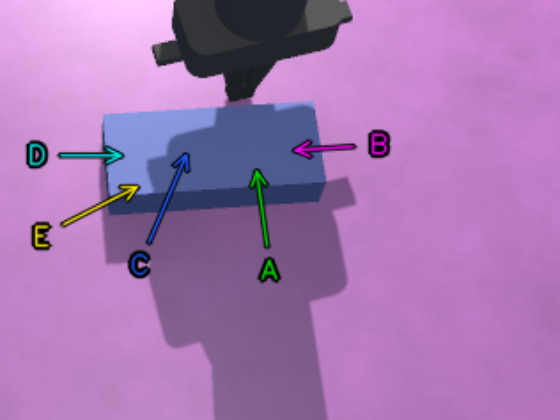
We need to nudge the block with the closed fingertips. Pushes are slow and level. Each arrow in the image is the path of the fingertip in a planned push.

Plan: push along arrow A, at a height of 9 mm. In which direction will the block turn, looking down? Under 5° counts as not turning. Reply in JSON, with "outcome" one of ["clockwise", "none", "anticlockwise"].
{"outcome": "anticlockwise"}

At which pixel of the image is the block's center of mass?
(211, 158)

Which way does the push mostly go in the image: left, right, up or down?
up
